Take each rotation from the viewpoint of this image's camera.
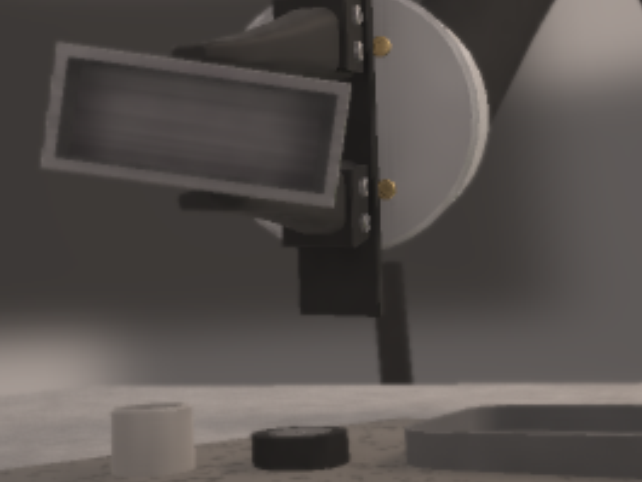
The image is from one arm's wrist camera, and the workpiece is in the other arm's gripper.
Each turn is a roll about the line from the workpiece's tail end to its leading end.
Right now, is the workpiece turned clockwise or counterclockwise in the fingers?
clockwise
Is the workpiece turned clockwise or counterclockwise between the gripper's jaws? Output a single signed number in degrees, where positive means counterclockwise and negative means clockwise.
-10
